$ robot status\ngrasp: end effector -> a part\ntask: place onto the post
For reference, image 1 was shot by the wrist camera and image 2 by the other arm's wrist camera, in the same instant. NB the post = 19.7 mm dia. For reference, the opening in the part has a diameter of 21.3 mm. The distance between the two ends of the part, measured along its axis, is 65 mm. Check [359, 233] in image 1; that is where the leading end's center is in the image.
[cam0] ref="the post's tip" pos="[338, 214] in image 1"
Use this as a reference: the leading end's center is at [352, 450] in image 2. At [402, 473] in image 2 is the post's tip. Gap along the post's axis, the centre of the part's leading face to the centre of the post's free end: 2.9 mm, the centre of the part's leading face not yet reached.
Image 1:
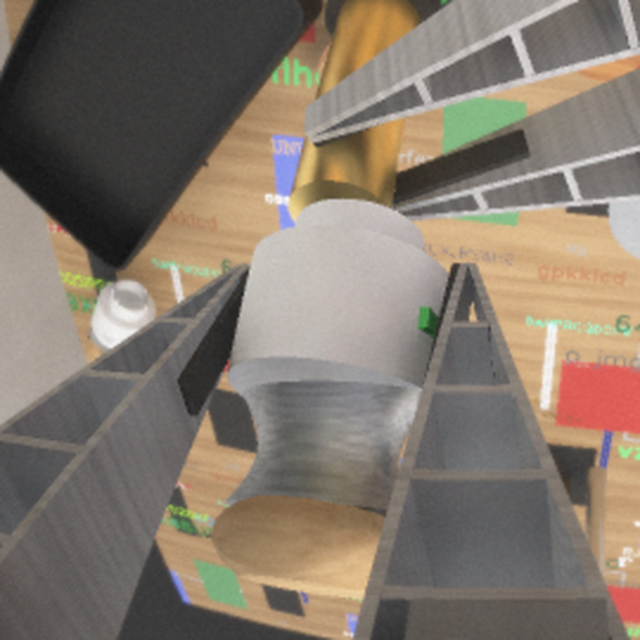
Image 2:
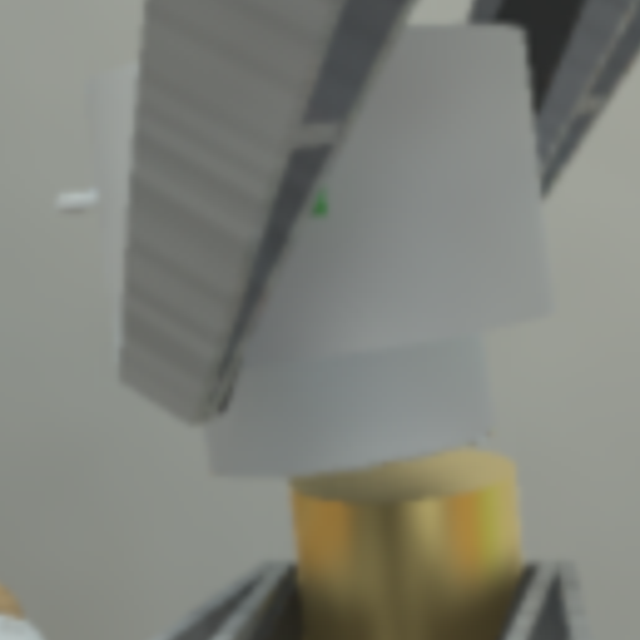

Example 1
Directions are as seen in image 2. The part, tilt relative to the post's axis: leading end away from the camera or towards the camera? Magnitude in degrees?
Towards, 5 degrees
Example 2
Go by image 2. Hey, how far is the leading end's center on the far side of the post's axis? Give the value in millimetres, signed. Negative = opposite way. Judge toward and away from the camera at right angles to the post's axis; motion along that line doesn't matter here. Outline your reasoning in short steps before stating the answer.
Image 2: leading end at [352, 450], post at [402, 473]
Image 1: leading end at [359, 233], post at [338, 214]
Let g be the gap along the axis, d the offset away from image 2's camera, and s the offset to the right in image 2
s ≈ -4.0 mm
In image 2 it looks 2.3 mm out along the axis: 0.97 g + 0.23 d = 2.3
In image 1 it looks 4.6 mm across the axis (right is positive): -0.64 d - 0.77 s = 4.6
Solving: g = 2.9 mm, d = -2.4 mm
Answer: -2.4
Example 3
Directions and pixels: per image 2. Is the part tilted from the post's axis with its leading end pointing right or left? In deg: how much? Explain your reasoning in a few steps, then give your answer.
Leading end at [352, 450]
10 mm back along its center line: [335, 331]
If it were straight, that would be at [343, 331]
The difference has a component of 7.8 px left
At about 11.91 px/mm, that's 7.8 / 11.91 = 0.7 mm
Its rear end leans asin(0.7 / 10) = 4° that way, so its leading end points right
Answer: Right, 4 degrees
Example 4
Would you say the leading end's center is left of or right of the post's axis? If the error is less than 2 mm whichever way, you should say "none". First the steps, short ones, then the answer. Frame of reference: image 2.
Leading end at [352, 450], post at [402, 473]
Gap along the axis ≈ 2.9 mm
Pushed straight on, it lands at [356, 484]
Its miss has a component of 46.8 px left
Scale that way ≈ 11.68 px/mm
Offset = 46.8 / 11.68 = 4.0 mm
Answer: Left
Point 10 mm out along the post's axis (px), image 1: [330, 257]
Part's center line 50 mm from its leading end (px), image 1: [321, 497]
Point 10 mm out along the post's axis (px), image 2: [393, 358]
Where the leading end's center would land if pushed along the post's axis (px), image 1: [361, 221]
